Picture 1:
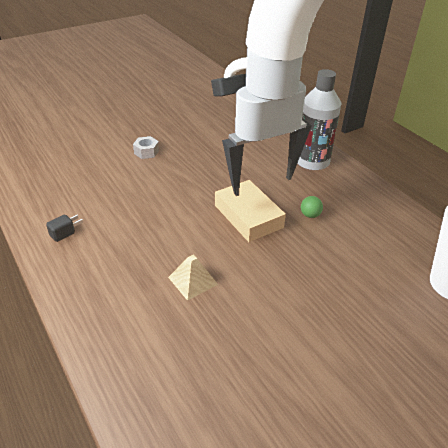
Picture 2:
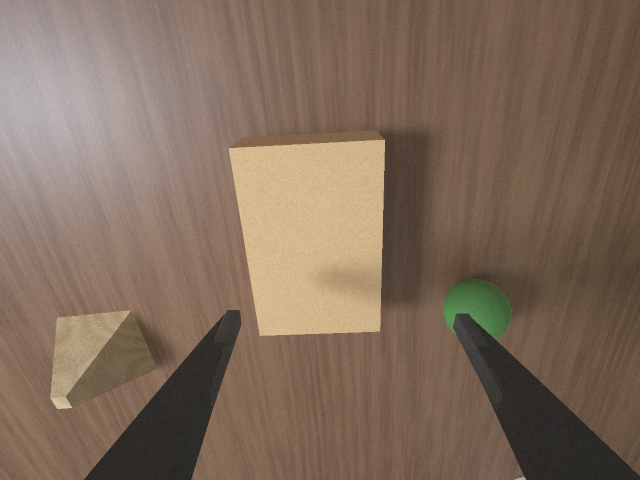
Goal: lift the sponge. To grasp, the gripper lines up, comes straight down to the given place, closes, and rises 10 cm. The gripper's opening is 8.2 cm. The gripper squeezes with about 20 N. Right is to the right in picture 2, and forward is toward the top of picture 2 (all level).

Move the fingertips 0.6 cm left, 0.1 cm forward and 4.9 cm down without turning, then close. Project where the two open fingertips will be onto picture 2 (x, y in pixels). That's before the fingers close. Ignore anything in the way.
(250, 255) and (409, 257)

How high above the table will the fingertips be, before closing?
1.2 cm

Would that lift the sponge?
Yes.

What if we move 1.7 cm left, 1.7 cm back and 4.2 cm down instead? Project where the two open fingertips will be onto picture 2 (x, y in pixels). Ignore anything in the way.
(229, 292) and (387, 294)

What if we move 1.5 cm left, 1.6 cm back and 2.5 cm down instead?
(224, 311) and (397, 313)

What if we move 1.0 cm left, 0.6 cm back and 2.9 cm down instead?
(235, 288) and (409, 291)

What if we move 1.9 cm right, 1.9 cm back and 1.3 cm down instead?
(294, 333) and (479, 336)

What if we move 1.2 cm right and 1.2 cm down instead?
(275, 299) and (472, 302)

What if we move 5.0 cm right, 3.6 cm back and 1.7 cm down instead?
(360, 357) and (534, 360)

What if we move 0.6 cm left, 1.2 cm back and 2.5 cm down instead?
(242, 304) and (418, 306)

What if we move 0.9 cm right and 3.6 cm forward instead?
(256, 232) and (497, 235)
